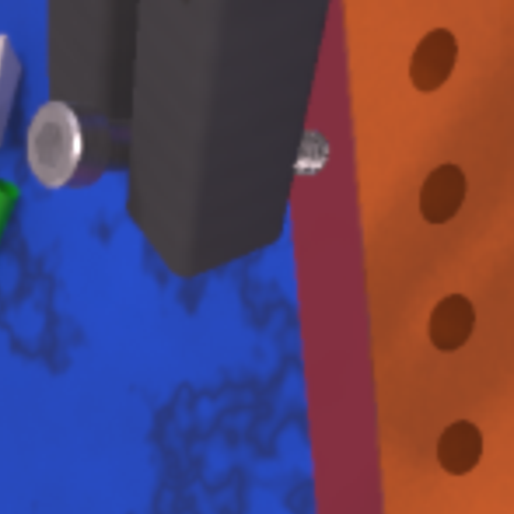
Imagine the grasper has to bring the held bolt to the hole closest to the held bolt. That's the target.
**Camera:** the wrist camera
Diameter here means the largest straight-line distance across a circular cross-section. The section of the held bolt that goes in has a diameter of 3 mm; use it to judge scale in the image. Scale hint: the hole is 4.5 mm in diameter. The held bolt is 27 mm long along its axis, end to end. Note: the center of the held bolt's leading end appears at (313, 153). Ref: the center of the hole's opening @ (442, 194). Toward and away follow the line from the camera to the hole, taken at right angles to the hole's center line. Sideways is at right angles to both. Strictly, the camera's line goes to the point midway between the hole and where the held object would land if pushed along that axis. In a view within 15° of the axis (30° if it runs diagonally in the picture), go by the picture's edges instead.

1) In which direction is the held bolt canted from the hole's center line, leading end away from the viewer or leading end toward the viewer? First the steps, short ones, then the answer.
Leading end at (313, 153)
20 mm back along its center line: (132, 147)
If it were straight, that would be at (111, 116)
The difference has a component of 23.2 px toward the viewer
At about 9.97 px/mm, that's 23.2 / 9.97 = 2.3 mm
Its tail end leans asin(2.3 / 20) = 7° that way, so its leading end points away from the viewer
Answer: away
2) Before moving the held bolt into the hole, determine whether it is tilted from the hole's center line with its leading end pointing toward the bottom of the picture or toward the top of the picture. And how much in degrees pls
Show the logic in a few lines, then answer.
Leading end at (313, 153)
20 mm back along its center line: (132, 147)
If it were straight, that would be at (111, 116)
The difference has a component of 27.2 px toward the bottom of the picture
At about 17.78 px/mm, that's 27.2 / 17.78 = 1.5 mm
Its tail end leans asin(1.5 / 20) = 4° that way, so its leading end points toward the top of the picture
Answer: up, 4°
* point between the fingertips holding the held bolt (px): (160, 170)
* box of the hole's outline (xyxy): [418, 163, 466, 224]
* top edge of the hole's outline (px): (451, 163)
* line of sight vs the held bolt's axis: 35°
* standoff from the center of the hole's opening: 16.2 mm
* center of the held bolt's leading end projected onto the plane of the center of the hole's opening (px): (442, 177)
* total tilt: 8°
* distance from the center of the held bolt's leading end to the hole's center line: 1.3 mm
